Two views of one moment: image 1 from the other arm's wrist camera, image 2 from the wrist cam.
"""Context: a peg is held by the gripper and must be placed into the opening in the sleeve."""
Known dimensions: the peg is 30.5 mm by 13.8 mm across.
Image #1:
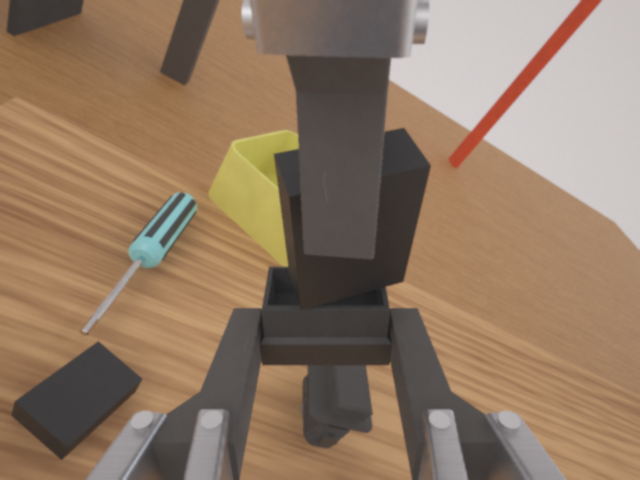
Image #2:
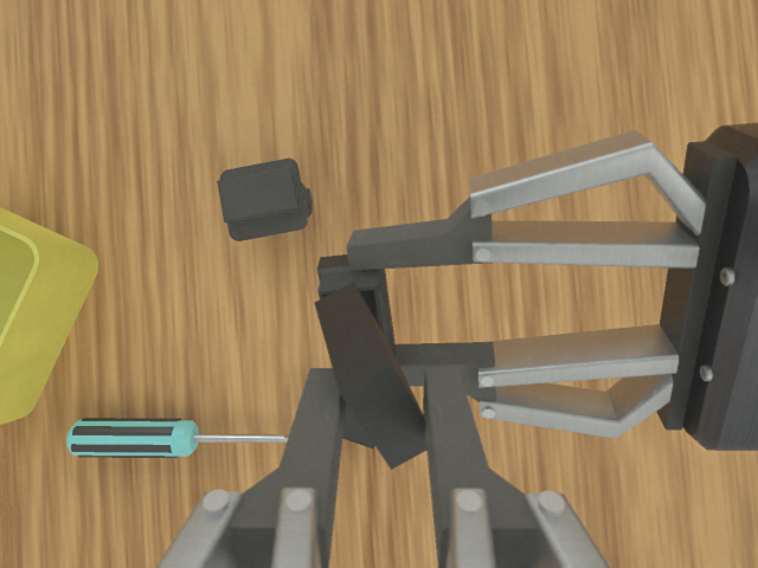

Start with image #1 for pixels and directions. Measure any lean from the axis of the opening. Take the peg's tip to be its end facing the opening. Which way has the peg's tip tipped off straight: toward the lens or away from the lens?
Away from the lens, by 15°.
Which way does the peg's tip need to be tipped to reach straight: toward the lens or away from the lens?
Toward the lens, by 15°.
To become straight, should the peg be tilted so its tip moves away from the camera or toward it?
It should be tilted so its tip moves toward the camera.
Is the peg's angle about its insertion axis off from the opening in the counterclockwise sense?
Yes.
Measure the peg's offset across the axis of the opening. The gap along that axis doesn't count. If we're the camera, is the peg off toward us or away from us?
toward us
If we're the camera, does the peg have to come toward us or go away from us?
away from us
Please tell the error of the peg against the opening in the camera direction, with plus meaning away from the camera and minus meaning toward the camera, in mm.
-0.7 mm
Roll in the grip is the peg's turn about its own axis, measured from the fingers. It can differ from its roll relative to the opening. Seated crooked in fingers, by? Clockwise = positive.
-24°
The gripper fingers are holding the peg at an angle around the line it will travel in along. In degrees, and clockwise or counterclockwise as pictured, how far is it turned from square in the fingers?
24 degrees, counterclockwise
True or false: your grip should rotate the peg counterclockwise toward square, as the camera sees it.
False
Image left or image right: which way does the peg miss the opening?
Image right
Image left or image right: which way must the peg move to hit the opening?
Image left
